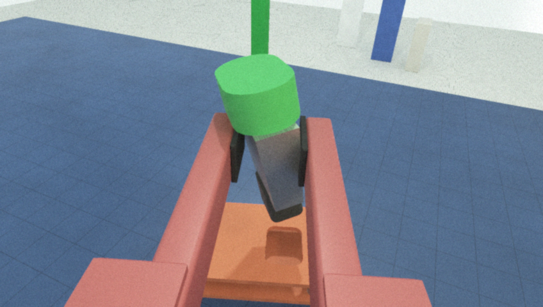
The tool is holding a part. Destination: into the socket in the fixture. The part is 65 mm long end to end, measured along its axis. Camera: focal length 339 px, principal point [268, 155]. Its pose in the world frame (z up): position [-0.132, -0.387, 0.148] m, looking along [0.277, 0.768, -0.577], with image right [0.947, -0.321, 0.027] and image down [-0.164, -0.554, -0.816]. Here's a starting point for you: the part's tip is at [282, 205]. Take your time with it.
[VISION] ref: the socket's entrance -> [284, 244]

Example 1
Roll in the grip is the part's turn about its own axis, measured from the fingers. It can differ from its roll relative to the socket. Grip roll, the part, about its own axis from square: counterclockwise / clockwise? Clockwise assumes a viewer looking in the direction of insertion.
Counterclockwise

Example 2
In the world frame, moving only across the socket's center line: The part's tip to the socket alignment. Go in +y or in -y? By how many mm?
-y, 5.2 mm

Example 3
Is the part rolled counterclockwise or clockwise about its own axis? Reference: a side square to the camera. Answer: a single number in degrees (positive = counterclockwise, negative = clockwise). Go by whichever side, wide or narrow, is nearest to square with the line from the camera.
10

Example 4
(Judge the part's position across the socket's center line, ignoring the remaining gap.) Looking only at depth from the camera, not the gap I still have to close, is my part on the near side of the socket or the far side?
It's on the far side.

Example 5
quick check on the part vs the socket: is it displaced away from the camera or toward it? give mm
away from the camera, 4.6 mm

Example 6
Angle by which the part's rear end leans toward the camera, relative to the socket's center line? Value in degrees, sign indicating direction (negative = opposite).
-1

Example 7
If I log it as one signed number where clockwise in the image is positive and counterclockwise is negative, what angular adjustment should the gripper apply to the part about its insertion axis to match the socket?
20°

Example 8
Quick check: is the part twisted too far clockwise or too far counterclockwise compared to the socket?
counterclockwise

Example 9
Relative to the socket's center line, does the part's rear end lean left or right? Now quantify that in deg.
Left, 13°

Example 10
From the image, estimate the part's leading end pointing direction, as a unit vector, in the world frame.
[0.19, -0.10, -0.98]

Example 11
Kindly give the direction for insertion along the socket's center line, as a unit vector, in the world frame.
[0.00, 0.00, -1.00]

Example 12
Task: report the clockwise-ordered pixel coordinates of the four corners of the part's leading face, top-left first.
[261, 197], [289, 188], [304, 213], [273, 224]

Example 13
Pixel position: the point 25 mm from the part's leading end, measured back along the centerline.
[272, 161]

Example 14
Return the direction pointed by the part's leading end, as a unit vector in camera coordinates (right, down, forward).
[0.19, 0.82, 0.54]

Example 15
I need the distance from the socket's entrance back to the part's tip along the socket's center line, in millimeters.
22.0 mm

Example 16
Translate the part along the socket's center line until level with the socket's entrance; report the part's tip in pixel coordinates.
[279, 237]

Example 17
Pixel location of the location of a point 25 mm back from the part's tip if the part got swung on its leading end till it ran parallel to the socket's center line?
[285, 161]
